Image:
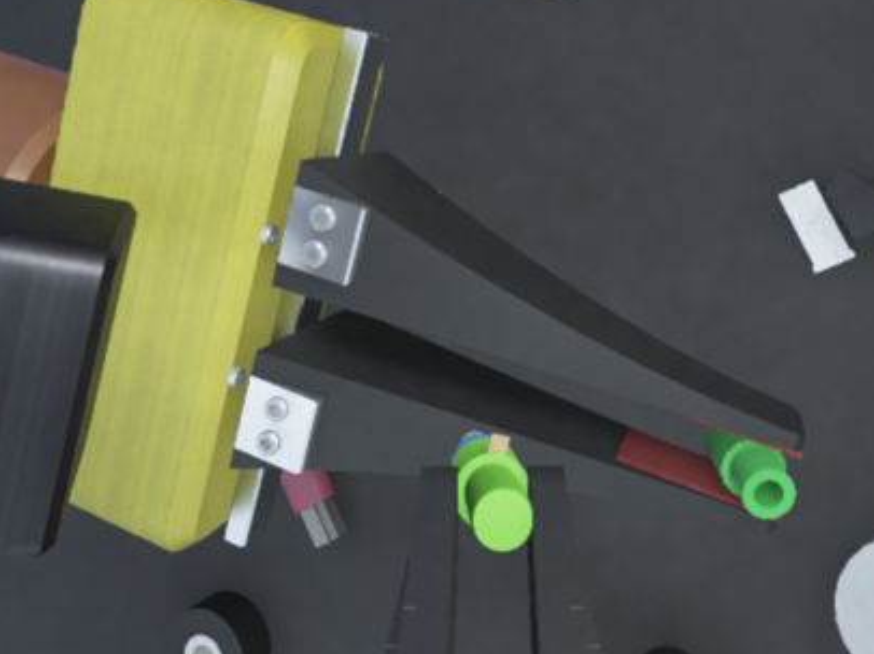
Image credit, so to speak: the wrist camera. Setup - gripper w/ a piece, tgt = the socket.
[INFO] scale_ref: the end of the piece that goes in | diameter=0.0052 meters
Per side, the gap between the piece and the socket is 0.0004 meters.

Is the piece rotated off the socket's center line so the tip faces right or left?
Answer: left
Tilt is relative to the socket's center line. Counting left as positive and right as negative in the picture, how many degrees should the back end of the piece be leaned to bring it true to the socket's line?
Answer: 10°
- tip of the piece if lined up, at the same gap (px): x=798, y=542
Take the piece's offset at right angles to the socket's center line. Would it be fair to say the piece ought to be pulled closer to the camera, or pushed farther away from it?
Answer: pushed
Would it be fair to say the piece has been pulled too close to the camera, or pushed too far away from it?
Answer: pulled
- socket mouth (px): x=768, y=494
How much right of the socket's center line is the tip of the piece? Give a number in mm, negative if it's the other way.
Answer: -48.3
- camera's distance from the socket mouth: 18.5 cm
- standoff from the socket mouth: 16.3 mm
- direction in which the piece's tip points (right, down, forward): [-0.10, 0.11, 0.99]
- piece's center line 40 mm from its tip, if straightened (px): x=467, y=592
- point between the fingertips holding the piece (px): x=492, y=483
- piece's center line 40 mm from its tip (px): x=499, y=511
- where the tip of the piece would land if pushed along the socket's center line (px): x=476, y=407
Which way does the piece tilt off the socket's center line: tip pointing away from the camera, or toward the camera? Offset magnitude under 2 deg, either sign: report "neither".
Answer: away
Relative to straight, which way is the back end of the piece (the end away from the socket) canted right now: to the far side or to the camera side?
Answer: Camera side
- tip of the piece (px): x=474, y=446
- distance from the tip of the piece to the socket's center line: 59.4 mm
